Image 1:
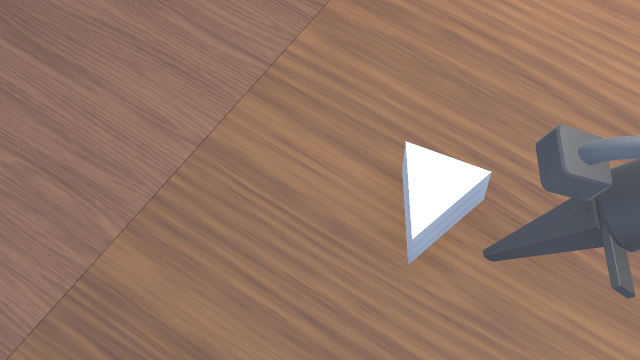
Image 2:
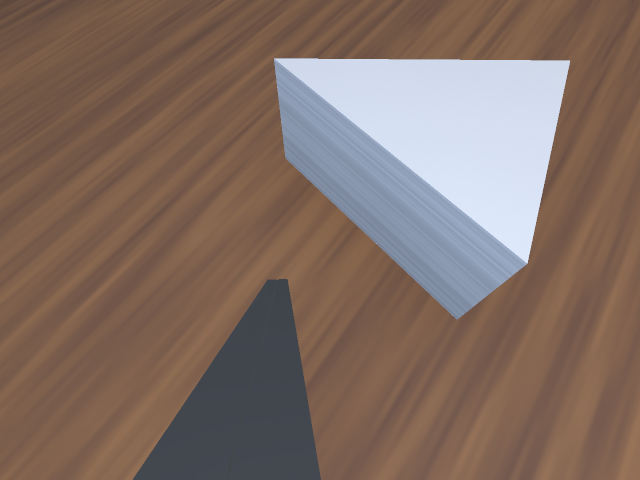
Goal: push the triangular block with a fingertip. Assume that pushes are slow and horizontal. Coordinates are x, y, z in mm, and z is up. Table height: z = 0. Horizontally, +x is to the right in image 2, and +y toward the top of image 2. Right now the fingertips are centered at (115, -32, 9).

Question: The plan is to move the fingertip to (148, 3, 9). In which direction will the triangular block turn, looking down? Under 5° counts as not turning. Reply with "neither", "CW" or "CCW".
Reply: CW

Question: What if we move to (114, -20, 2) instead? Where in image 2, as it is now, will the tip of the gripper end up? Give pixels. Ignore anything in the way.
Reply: (282, 265)
